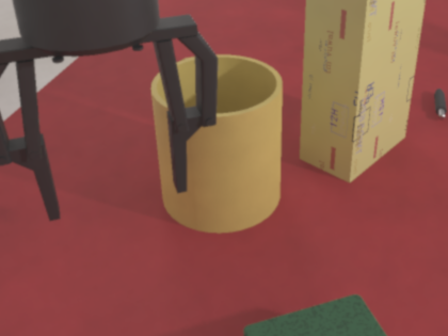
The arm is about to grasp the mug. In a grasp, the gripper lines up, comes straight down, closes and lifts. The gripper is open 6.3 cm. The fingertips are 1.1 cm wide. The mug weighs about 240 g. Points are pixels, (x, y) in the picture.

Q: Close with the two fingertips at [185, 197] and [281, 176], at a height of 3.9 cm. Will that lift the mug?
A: No
